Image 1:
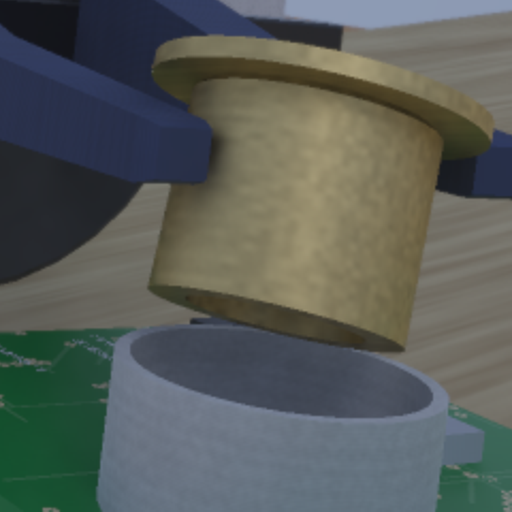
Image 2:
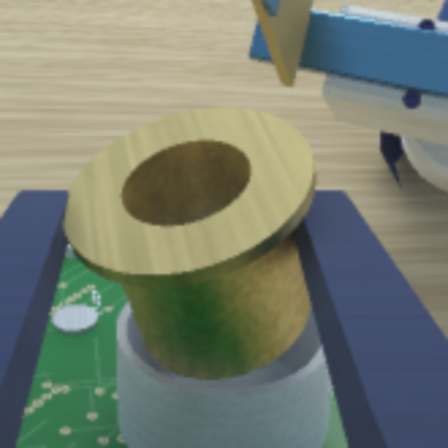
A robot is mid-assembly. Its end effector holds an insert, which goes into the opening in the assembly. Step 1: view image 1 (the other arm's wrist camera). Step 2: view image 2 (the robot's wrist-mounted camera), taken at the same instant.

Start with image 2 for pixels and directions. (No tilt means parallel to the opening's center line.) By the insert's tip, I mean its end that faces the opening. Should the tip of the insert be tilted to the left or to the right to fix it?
The tip should be tilted to the left.

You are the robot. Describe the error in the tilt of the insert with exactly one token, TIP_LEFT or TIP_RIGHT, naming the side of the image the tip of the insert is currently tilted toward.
TIP_RIGHT

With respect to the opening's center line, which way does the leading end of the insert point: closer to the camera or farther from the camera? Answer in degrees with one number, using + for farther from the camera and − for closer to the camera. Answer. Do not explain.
14

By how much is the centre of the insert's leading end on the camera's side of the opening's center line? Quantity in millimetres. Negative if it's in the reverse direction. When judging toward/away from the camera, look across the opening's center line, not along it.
2

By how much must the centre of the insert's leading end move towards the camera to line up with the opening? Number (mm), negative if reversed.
-2

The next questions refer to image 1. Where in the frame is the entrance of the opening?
(279, 369)

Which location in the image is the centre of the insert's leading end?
(274, 319)

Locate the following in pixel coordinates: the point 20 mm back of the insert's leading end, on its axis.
(316, 117)

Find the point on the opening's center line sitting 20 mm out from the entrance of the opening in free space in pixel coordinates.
(305, 158)

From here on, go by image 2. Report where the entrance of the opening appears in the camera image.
(223, 325)

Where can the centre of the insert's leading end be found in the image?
(224, 306)

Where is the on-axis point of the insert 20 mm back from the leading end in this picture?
(190, 196)

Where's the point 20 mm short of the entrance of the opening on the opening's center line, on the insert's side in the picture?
(225, 197)

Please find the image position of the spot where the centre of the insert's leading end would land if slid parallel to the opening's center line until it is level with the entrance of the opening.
(224, 333)

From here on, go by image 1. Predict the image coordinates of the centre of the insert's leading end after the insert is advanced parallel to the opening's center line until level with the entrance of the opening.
(269, 363)
